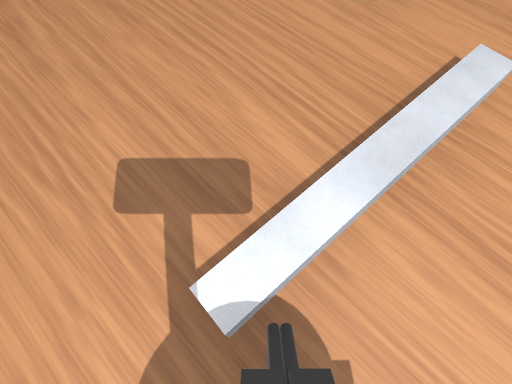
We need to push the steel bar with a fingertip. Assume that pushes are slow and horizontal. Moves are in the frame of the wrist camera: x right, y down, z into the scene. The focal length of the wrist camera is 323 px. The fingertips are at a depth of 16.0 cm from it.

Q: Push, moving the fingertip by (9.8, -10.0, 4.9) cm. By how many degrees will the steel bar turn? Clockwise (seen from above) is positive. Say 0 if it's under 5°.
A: 0

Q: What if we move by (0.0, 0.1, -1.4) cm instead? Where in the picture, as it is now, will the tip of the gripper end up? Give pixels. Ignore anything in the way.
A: (282, 359)

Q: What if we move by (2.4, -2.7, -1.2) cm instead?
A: (334, 295)

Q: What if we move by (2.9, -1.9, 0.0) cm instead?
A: (337, 304)

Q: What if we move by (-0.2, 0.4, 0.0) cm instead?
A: (275, 351)
